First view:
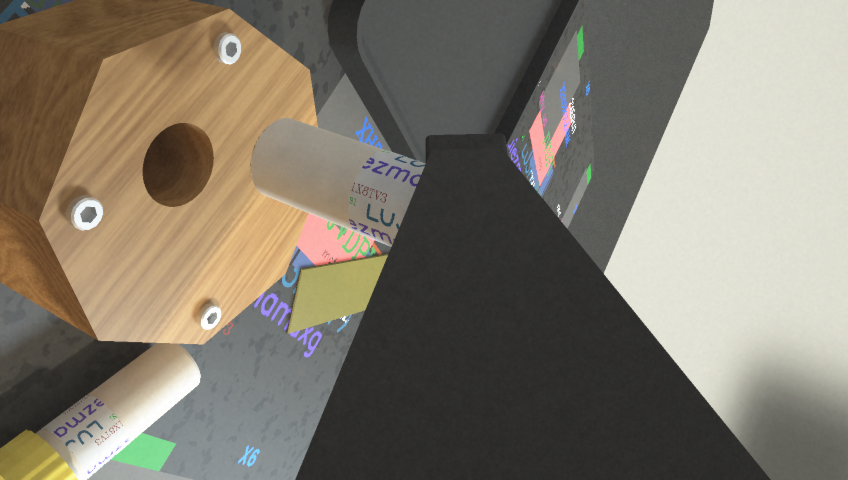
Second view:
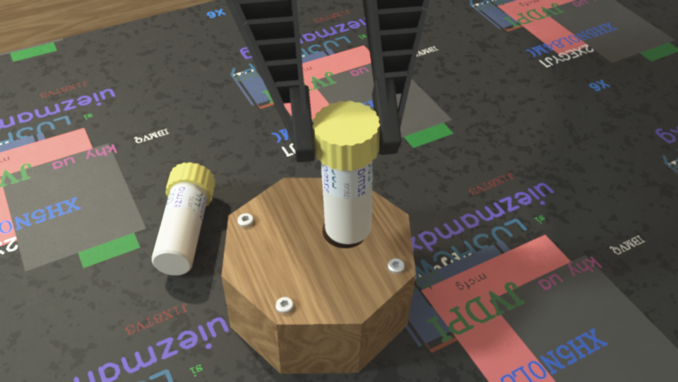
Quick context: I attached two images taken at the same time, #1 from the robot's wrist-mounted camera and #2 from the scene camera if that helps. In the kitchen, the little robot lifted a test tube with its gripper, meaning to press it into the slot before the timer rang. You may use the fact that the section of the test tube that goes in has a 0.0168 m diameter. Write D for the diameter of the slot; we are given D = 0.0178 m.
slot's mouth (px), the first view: (180, 165)
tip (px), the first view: (276, 156)
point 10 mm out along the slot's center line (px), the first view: (214, 178)
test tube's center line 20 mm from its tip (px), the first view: (354, 185)
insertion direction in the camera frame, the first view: [-0.85, -0.30, 0.43]
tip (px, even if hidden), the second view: (348, 227)
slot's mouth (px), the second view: (344, 230)
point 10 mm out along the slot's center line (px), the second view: (345, 213)
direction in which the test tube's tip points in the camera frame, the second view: [0.03, 0.68, 0.73]
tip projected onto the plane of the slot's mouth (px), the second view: (347, 254)
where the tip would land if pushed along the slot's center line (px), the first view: (222, 138)

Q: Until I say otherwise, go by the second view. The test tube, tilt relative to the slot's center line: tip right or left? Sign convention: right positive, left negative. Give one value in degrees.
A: 2

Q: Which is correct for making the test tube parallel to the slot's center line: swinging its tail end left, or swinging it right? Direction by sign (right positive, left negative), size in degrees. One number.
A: 2

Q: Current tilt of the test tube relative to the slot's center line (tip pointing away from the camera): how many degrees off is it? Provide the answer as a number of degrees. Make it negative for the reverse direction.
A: 1

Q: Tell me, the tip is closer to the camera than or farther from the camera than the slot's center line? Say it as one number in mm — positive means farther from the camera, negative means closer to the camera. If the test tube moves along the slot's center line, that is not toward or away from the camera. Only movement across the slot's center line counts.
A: -11.8

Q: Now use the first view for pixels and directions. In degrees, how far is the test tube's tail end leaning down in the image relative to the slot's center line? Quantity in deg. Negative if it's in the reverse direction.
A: 1

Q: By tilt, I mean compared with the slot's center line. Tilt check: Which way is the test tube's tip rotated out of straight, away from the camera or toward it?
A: The tip is rotated 2° toward the camera.

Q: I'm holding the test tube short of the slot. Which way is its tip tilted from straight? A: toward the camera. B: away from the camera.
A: A
